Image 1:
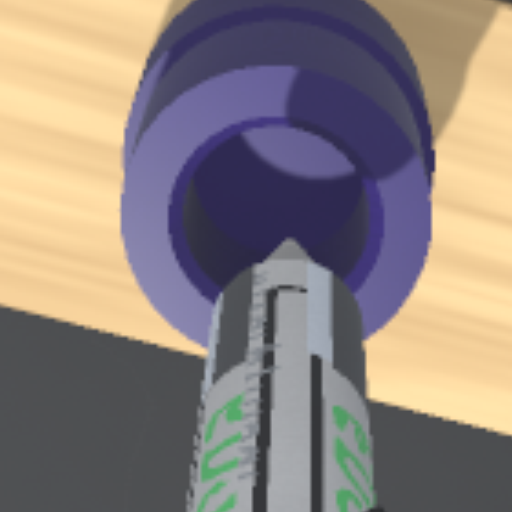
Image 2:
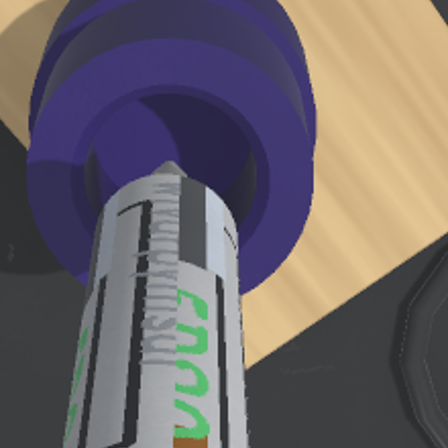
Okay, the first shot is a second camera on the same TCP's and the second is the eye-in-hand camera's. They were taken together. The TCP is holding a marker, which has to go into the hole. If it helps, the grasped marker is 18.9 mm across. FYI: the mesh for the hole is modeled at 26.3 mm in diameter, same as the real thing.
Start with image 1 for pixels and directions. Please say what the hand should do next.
It's lined up and straight, so slide it straight in.
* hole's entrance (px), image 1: (276, 224)
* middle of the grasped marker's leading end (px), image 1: (290, 245)
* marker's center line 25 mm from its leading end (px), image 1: (287, 321)
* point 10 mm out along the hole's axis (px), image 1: (275, 252)
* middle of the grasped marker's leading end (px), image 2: (169, 166)
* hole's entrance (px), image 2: (170, 183)
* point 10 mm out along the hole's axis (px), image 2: (169, 209)
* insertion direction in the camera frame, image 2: [-0.01, -0.55, 0.83]
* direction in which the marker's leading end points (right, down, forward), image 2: [-0.01, -0.55, 0.83]
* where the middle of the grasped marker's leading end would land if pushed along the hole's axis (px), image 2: (169, 163)
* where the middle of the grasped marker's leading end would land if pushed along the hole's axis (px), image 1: (290, 241)
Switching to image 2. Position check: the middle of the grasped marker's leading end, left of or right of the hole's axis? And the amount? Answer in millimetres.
0.3 mm left
